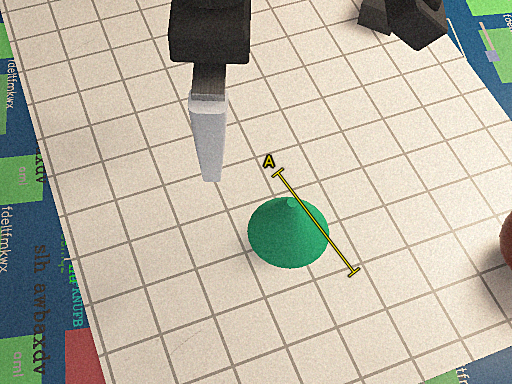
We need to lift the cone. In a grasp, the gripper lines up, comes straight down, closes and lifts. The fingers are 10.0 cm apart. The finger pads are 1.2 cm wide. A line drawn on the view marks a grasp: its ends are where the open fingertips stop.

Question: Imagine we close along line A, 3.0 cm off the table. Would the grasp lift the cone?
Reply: No

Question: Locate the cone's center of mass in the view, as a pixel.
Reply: [289, 223]
